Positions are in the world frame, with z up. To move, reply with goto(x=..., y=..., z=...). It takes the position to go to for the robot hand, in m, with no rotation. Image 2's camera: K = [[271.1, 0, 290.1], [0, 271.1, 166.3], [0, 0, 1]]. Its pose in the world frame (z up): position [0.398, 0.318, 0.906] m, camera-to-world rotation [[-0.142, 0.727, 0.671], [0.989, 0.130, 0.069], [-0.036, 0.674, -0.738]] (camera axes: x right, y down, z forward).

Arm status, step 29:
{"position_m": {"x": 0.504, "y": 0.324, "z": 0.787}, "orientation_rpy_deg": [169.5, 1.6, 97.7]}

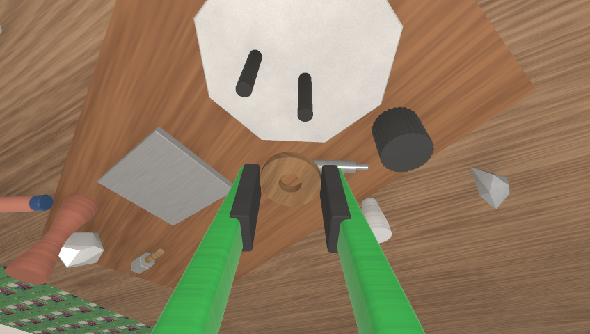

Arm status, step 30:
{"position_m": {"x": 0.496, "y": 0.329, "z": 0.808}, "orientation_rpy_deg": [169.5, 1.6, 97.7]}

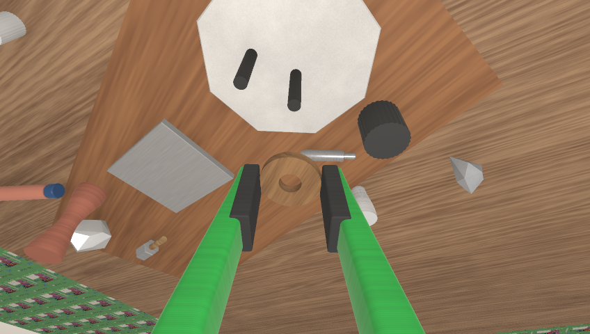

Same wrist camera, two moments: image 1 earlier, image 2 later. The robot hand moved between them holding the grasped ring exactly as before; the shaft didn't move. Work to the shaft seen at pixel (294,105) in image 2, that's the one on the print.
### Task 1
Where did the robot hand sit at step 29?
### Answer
{"x": 0.504, "y": 0.324, "z": 0.787}
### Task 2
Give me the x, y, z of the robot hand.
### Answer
{"x": 0.496, "y": 0.329, "z": 0.808}
